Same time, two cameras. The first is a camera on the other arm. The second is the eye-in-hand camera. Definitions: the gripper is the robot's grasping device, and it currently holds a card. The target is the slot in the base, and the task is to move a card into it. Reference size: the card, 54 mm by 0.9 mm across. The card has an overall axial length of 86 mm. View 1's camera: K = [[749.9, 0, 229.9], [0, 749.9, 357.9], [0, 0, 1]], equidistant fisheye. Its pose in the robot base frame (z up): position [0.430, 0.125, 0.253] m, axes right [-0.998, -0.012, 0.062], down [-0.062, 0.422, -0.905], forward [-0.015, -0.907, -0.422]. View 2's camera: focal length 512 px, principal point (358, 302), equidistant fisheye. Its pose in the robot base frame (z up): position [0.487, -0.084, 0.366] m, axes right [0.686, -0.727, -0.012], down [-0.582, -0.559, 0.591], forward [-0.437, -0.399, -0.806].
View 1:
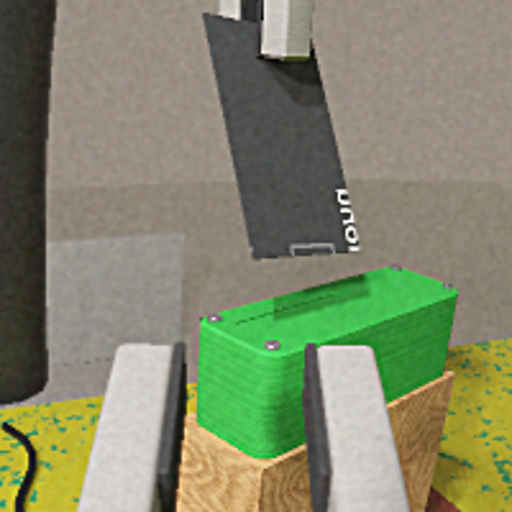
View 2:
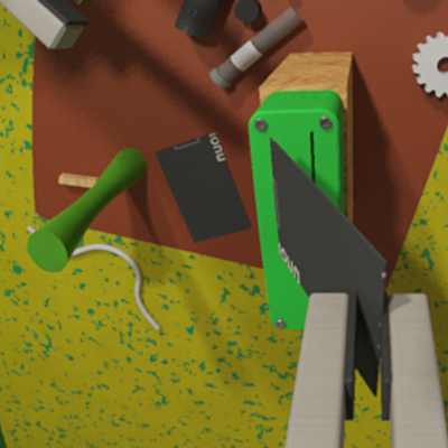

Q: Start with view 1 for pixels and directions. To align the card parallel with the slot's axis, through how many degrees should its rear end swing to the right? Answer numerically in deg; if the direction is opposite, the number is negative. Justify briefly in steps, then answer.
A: Leading end at (310, 255)
50 mm back along its center line: (280, 115)
If it were straight, that would be at (324, 107)
The difference has a component of 44.1 px to the left
At about 3.01 px/mm, that's 44.1 / 3.01 = 14.7 mm
Its rear end leans asin(14.7 / 50) = 17° that way, so its leading end points to the right
Answer: 17
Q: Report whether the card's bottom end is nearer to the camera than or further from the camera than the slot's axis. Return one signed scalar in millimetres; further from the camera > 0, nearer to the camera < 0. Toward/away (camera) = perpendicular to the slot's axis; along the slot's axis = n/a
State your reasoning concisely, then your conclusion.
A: View 1: leading end at (310, 255), slot at (289, 307)
View 2: leading end at (275, 198), slot at (314, 189)
Let g be the gap along the axis, d the offset away from view 1's camera, and s the offset to the right in view 1
s ≈ 5.3 mm
In view 1 it looks 18.1 mm out along the axis: 0.94 g + 0.35 d = 18.1
In view 2 it looks -14.6 mm across the axis (right is positive): 0.81 d - 0.59 s = -14.6
Solving: g = 24.5 mm, d = -14.2 mm
Answer: -14.2
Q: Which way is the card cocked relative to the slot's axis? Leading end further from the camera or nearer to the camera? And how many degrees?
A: Nearer, 23°
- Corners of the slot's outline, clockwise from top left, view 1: (236, 321), (334, 293), (337, 294), (238, 323)
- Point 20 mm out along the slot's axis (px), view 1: (294, 255)
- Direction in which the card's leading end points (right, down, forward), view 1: [0.19, 0.98, 0.01]
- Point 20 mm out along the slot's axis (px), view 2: (310, 209)
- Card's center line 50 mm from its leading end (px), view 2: (326, 267)
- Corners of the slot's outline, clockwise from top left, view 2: (310, 133), (313, 133), (318, 241), (315, 241)
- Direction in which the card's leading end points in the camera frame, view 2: [-0.46, -0.60, 0.66]
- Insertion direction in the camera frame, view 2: [0.01, -0.59, 0.81]
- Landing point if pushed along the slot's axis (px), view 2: (283, 175)
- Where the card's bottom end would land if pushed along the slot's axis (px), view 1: (303, 322)
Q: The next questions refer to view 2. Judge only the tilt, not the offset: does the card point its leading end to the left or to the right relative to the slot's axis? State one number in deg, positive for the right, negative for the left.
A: -28
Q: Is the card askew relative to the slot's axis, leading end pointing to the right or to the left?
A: Left
